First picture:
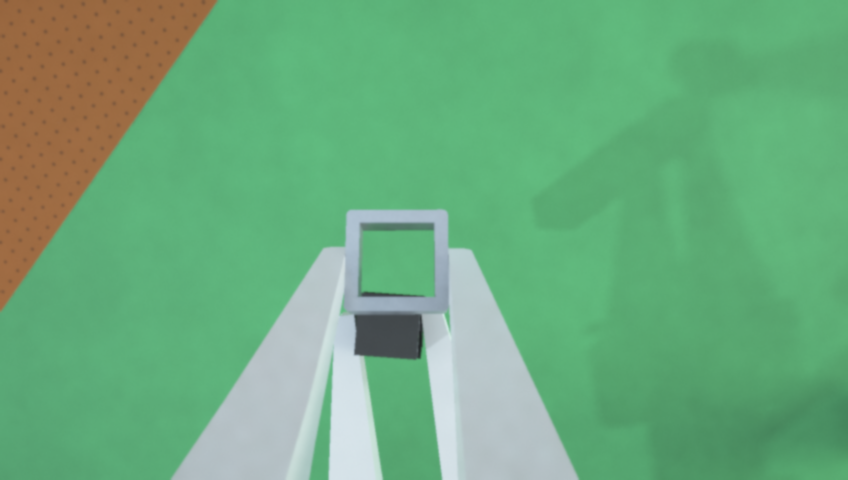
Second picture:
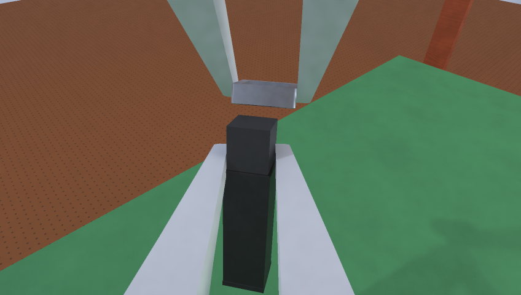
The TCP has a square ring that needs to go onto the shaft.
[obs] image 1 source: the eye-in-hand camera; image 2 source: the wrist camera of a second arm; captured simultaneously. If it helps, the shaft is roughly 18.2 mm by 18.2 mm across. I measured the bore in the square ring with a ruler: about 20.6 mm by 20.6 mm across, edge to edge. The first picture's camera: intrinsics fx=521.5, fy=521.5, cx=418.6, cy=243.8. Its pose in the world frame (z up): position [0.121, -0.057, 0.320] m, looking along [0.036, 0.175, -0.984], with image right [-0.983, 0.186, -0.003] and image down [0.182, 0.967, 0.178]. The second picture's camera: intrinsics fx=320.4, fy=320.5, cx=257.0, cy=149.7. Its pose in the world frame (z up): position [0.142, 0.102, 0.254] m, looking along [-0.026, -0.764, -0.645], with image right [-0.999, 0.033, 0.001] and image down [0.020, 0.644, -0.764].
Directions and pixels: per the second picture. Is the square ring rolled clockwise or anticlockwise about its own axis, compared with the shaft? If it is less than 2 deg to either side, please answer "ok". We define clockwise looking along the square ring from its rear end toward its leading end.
anticlockwise
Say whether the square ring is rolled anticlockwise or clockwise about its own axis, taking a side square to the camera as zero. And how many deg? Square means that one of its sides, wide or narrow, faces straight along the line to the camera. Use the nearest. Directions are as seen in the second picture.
clockwise, 5.8 deg
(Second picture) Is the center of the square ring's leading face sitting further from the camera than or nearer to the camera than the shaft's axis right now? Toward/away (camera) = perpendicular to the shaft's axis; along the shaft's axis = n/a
further
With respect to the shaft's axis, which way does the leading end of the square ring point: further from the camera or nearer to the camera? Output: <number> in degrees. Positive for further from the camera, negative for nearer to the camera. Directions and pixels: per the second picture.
-5.6
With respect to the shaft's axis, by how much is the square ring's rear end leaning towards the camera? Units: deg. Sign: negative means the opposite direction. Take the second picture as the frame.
-5.6
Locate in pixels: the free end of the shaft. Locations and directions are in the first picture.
(387, 325)
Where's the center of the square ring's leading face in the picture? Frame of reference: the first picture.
(398, 265)
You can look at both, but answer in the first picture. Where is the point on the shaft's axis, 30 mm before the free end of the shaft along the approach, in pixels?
(378, 327)
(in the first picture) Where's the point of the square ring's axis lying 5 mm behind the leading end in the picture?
(397, 261)
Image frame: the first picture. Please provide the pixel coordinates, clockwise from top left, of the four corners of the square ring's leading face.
(350, 218), (446, 218), (447, 314), (347, 314)
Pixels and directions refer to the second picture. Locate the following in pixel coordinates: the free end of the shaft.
(253, 122)
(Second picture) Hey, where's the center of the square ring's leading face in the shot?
(266, 102)
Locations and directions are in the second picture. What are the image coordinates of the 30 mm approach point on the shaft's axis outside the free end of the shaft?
(255, 48)
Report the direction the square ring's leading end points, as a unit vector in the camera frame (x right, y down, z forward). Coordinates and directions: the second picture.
[-0.06, 0.96, 0.28]
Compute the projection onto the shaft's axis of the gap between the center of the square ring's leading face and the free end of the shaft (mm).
5.0 mm
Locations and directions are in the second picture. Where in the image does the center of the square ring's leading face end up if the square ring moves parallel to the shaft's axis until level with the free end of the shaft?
(265, 112)
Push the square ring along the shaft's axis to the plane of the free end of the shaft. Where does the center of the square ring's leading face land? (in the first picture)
(398, 267)
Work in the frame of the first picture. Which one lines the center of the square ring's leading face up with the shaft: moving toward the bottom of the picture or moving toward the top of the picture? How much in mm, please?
down, 17.1 mm
